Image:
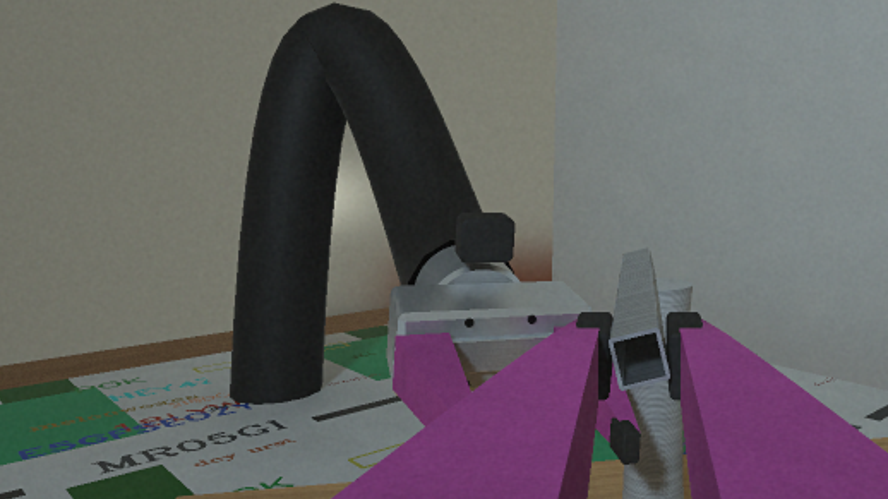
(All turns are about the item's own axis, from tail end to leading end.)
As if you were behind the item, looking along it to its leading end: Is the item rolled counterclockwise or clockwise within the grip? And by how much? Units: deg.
13° counterclockwise
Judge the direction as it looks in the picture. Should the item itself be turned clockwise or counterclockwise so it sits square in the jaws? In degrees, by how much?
13° clockwise
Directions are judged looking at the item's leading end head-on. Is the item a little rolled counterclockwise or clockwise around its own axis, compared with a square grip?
clockwise
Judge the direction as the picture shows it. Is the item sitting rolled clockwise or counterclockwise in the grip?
counterclockwise
